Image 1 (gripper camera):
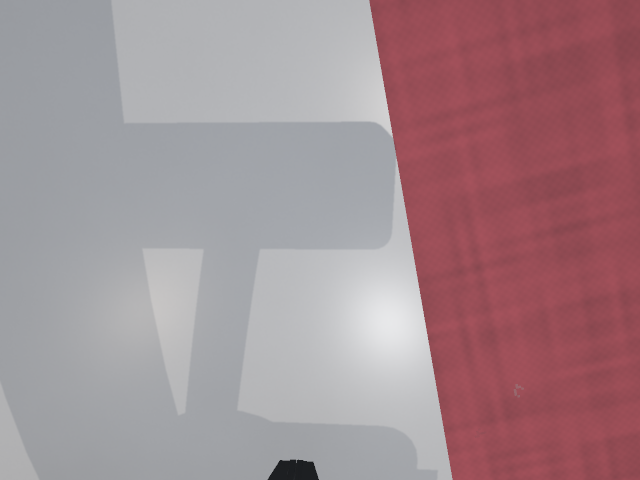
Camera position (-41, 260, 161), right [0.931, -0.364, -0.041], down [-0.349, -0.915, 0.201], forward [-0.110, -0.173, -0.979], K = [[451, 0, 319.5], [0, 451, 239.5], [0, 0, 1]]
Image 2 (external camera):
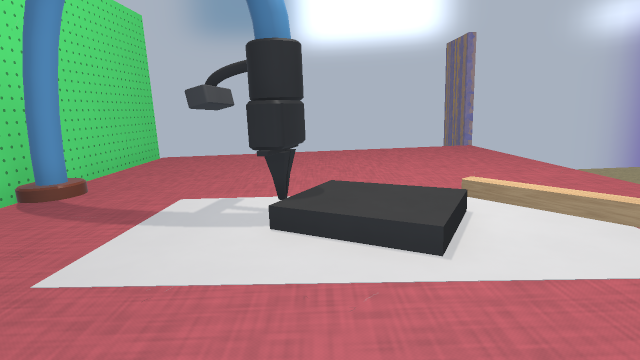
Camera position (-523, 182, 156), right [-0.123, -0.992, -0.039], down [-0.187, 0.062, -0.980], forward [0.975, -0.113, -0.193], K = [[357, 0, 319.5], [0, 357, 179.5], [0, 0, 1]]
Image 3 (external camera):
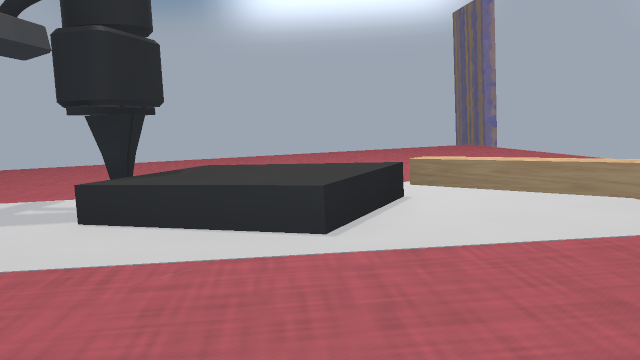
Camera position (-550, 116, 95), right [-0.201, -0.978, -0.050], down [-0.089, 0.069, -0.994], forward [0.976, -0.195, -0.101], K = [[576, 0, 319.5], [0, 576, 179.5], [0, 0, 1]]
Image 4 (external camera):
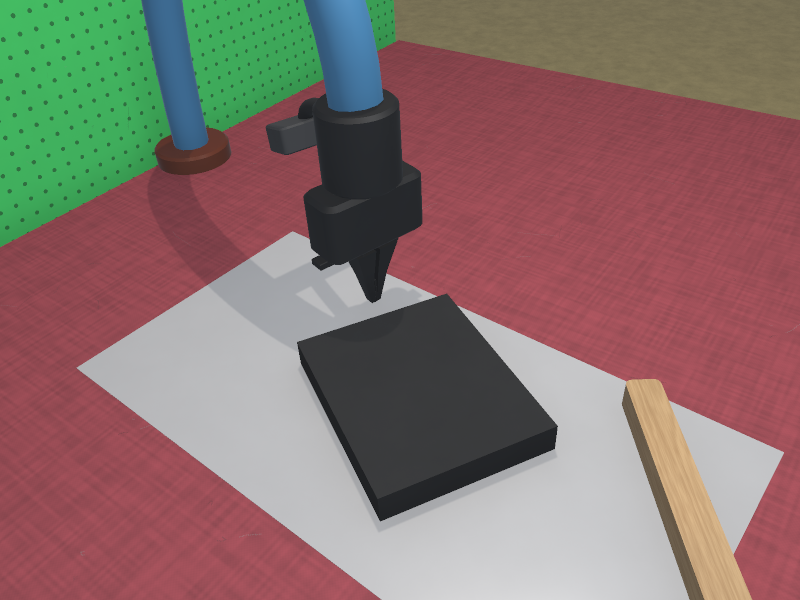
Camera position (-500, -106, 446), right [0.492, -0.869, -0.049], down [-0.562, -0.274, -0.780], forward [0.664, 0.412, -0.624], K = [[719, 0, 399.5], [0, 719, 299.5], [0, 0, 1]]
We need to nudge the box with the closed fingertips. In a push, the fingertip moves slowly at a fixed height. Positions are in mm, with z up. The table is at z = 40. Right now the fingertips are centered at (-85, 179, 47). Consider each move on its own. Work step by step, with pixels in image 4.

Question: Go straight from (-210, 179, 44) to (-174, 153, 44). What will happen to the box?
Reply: Center of mass: (418, 392)
Path: (291, 392) to (345, 374)
Looking along the push, its line passes 52 mm left of the center of mass.
Pushing on the left turns it clockwise.
Answer: It slides, and turns clockwise by about 15° (seen from above).

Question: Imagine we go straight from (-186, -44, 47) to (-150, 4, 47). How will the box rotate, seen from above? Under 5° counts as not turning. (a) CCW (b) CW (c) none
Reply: Center of mass: (418, 392)
Path: (580, 475) to (531, 414)
Looking along the push, its line passes 66 mm right of the center of mass.
Pushing on the right turns it counterclockwise.
Answer: a

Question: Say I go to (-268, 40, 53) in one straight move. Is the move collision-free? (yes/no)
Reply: Path of the gripper's tip: (373, 299) to (410, 512)
Height above the table: 7 mm to 13 mm
After 36 mm, a finger hits the box at (372, 317).
Answer: no
